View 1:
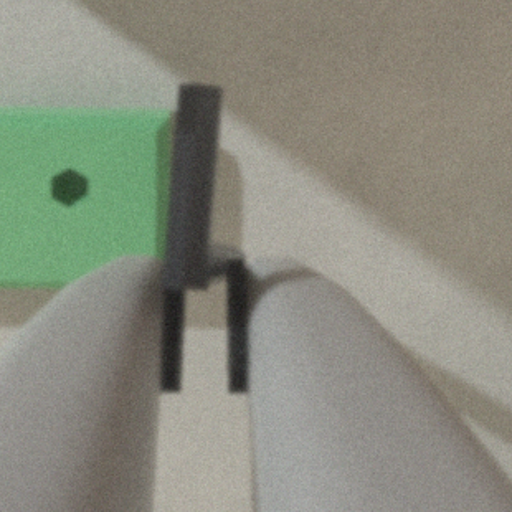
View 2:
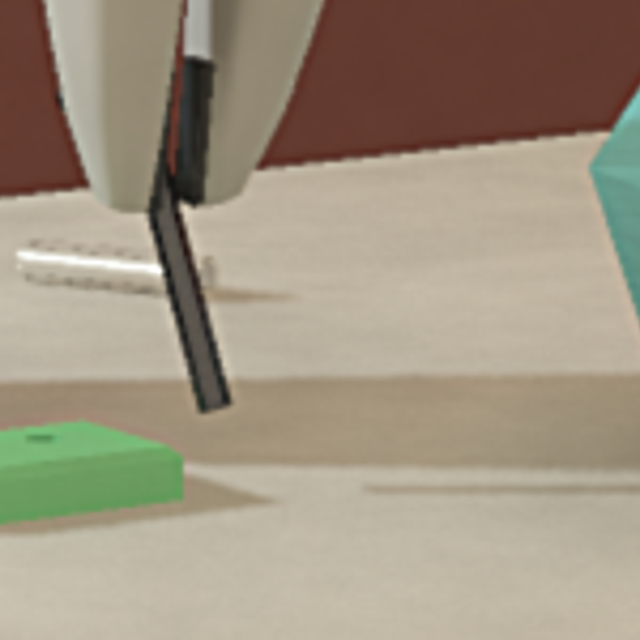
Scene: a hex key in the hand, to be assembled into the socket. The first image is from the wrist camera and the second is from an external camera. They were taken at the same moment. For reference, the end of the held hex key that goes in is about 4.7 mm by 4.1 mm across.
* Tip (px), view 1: [231, 263]
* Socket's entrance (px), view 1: [69, 188]
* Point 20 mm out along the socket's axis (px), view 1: [50, 230]
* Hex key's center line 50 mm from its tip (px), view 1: [184, 263]
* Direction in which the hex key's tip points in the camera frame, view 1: [0.06, 0.13, 0.99]
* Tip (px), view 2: [216, 410]
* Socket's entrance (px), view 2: [43, 438]
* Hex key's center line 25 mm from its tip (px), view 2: [169, 233]
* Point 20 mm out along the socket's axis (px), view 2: [43, 293]
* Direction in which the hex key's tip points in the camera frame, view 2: [0.25, 0.97, -0.04]
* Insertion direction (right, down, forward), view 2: [0.04, 0.98, 0.21]
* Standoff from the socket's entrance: 3 mm
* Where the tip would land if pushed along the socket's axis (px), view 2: [216, 433]
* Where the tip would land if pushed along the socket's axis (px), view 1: [231, 255]

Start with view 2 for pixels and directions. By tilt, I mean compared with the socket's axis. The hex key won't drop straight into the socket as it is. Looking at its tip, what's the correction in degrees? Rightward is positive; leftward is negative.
-15°

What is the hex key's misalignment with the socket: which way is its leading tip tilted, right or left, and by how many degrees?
Right, 15 degrees

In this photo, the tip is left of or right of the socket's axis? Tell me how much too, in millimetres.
Right, 23 mm

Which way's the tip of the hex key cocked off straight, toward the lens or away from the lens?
Toward

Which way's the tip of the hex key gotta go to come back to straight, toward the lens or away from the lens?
Away

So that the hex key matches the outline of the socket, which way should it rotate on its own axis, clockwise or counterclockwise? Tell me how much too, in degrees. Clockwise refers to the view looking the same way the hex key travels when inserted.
Counterclockwise, 3 degrees

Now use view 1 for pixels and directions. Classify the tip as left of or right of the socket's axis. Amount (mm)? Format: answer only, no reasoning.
Right, 23 mm

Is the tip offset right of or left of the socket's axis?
Right
